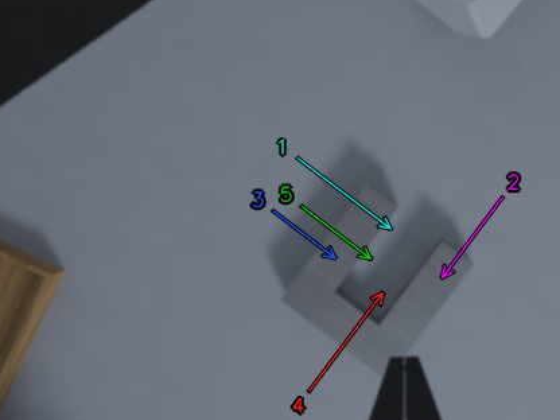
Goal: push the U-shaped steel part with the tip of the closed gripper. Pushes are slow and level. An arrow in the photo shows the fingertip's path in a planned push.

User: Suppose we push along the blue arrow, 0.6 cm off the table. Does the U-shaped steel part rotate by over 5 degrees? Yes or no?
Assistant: No
